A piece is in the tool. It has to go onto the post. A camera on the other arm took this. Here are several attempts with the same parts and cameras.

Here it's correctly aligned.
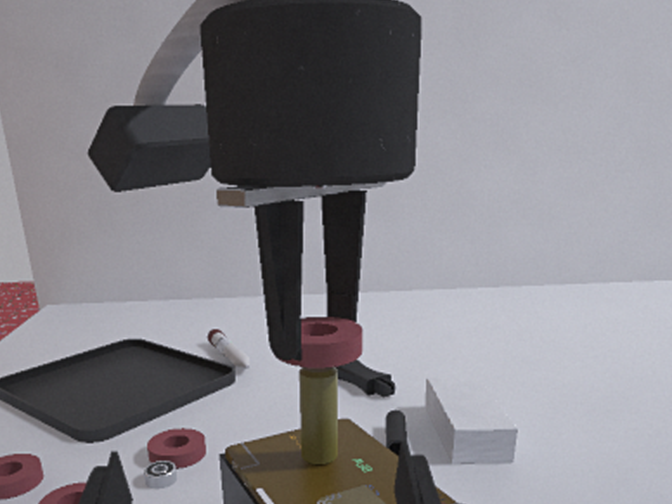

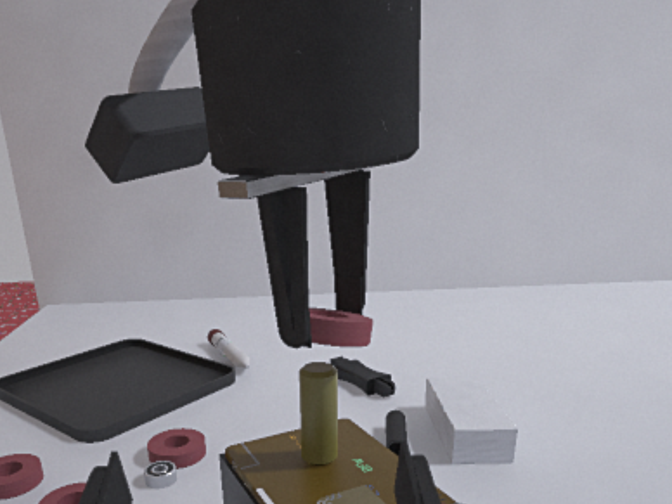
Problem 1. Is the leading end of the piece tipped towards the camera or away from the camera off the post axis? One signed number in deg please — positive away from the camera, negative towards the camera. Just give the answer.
-9
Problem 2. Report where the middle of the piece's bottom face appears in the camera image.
(325, 337)

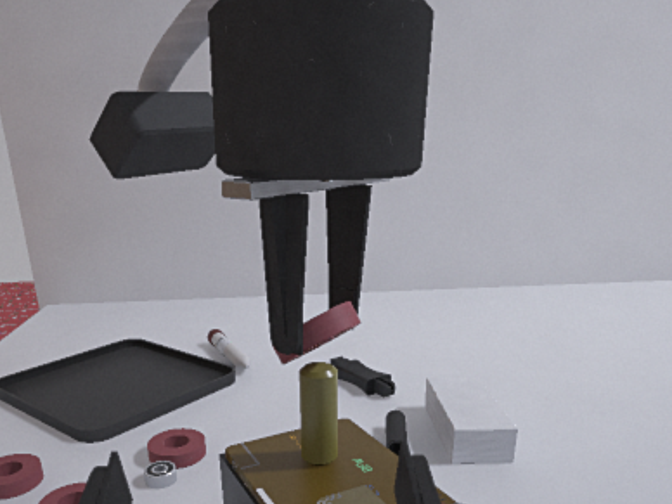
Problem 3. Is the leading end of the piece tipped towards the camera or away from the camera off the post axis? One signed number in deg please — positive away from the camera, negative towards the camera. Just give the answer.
-22
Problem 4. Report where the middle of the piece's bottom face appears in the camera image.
(321, 344)

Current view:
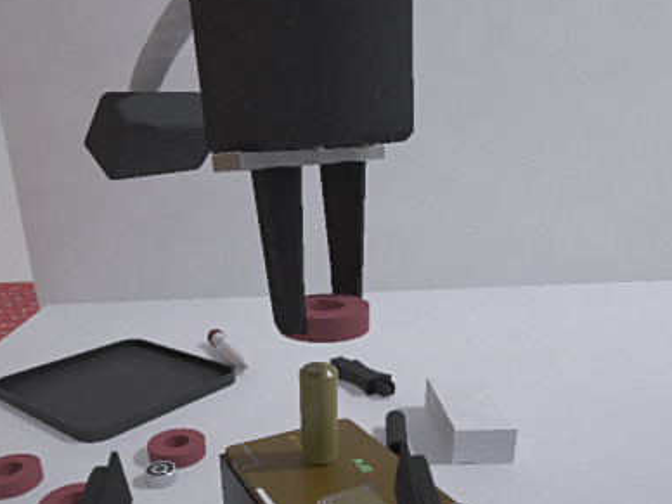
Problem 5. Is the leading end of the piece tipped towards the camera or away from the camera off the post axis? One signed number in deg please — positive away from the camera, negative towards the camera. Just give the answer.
0
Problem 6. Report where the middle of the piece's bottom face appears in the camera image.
(323, 328)

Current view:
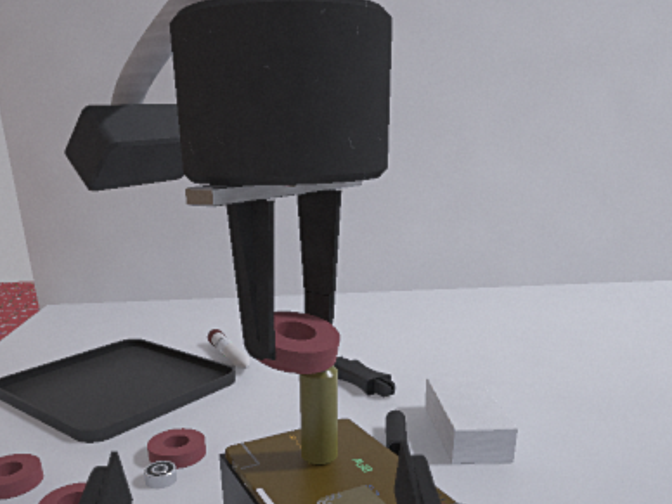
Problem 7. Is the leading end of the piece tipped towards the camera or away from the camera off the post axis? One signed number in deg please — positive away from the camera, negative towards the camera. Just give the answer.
8
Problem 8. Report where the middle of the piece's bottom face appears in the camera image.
(292, 351)

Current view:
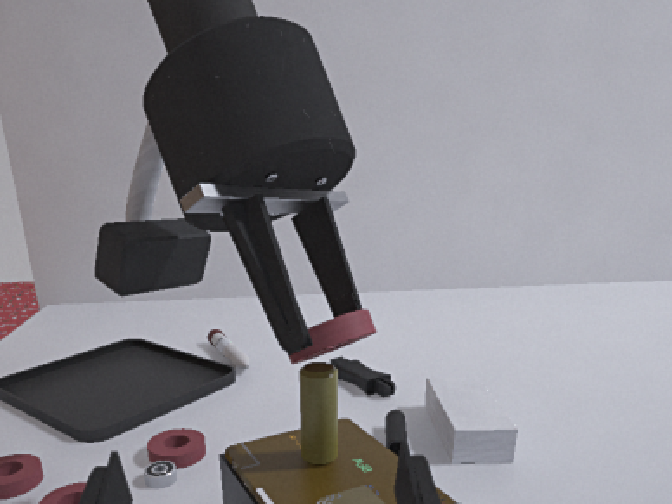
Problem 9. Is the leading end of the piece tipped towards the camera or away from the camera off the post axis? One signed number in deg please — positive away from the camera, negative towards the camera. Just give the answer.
-23
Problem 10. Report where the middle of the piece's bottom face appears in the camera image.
(334, 348)

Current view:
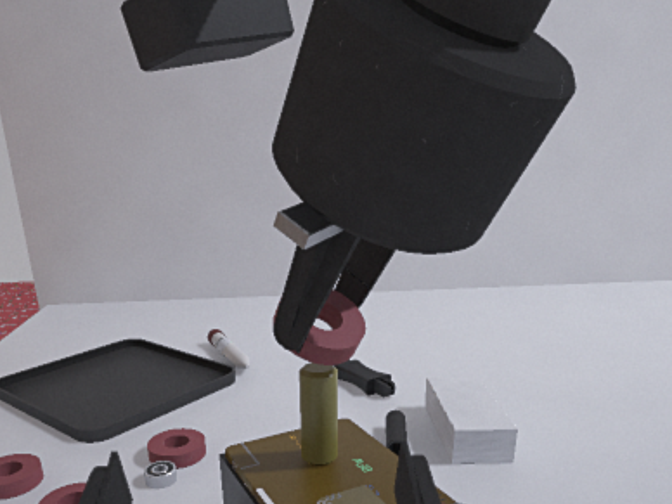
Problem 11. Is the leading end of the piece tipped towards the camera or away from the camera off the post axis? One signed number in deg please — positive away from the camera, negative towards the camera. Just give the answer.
25
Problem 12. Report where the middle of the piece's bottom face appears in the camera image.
(315, 331)
